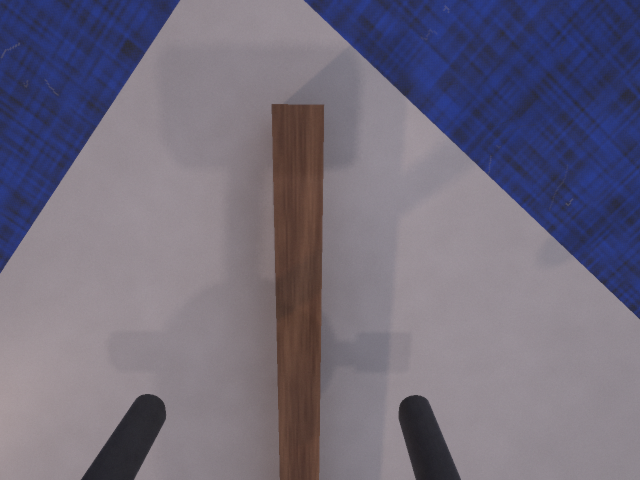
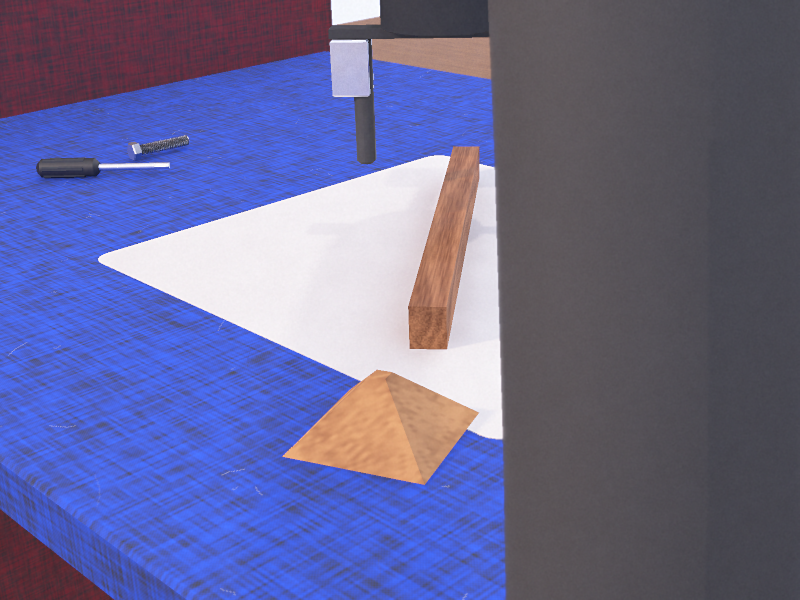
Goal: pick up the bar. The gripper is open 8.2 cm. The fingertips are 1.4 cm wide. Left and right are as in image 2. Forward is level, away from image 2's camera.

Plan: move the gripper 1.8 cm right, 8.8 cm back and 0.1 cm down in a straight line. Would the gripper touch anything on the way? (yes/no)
no
